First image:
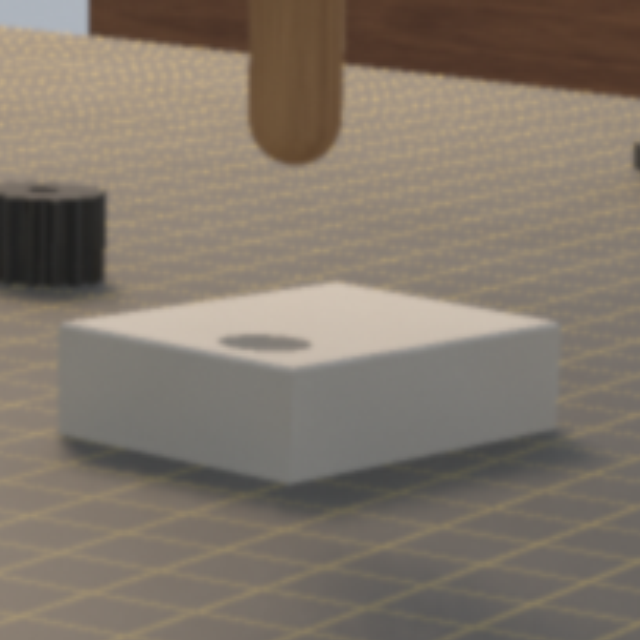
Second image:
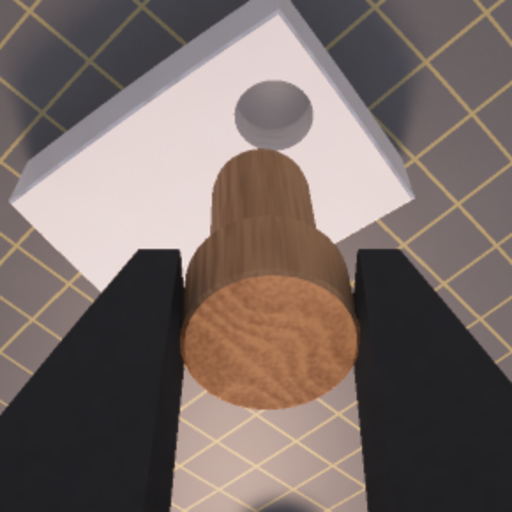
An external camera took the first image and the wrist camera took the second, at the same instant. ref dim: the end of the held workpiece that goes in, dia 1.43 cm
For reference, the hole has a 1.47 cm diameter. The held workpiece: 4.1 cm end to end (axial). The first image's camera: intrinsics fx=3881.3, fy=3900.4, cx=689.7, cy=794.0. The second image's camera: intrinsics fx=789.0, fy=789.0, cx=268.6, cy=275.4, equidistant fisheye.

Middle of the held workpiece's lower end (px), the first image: [294, 163]
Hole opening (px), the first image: [265, 342]
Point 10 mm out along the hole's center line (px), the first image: [267, 278]
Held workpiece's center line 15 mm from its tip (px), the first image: [296, 64]
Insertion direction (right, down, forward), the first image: [-0.06, 0.96, 0.28]
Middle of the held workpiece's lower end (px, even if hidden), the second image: [259, 175]
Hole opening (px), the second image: [273, 116]
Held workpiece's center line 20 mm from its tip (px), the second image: [264, 244]
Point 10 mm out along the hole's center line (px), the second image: [275, 140]
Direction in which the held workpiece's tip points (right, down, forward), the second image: [-0.04, -0.56, 0.83]
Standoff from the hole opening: 27.9 mm
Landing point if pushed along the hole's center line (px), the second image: [258, 100]
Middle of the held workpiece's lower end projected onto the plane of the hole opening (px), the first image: [288, 346]
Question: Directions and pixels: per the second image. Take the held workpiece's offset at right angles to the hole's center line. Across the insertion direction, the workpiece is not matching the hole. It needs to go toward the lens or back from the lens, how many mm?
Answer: Back from the lens, 3.3 mm.
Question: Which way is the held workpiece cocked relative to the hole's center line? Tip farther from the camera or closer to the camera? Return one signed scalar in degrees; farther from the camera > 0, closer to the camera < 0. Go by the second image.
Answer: 3
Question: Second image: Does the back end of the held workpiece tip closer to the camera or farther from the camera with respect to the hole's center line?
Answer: Closer
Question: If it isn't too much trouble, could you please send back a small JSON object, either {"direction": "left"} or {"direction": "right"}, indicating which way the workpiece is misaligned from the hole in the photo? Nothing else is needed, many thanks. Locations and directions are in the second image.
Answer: {"direction": "left"}
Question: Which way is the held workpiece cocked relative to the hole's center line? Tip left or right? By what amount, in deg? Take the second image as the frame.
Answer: 1 deg left
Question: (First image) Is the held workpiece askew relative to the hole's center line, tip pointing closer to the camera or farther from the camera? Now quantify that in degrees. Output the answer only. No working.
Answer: 3 deg farther
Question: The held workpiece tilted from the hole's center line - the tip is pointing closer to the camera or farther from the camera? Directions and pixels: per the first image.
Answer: Farther
